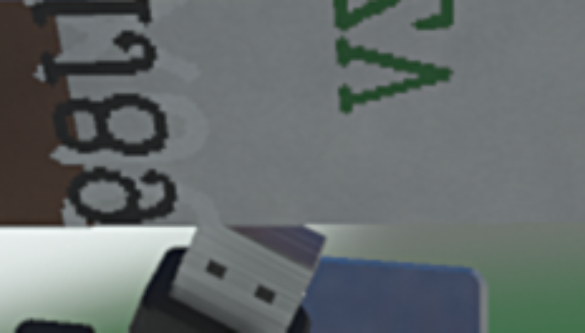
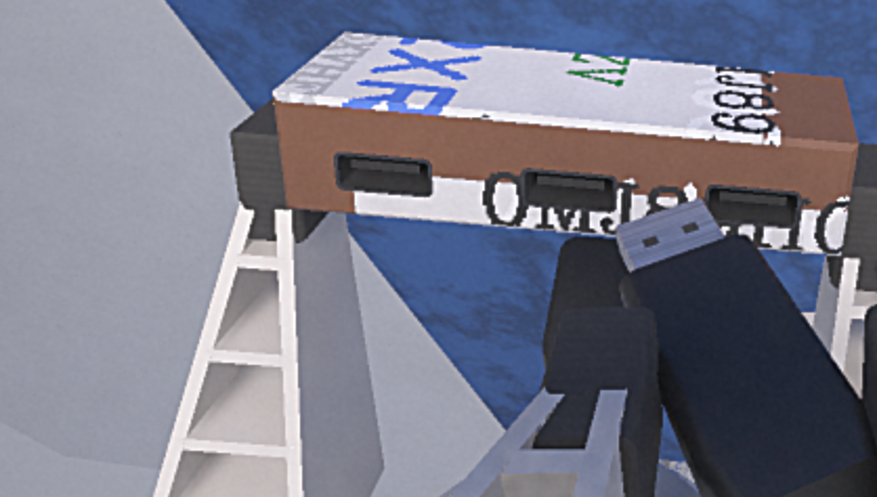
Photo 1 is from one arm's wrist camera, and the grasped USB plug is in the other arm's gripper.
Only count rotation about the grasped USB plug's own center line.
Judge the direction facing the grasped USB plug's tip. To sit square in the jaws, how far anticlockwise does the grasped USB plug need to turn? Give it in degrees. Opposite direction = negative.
+7

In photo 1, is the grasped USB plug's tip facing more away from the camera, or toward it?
toward

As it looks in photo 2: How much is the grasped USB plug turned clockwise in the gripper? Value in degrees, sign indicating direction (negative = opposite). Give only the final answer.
-7
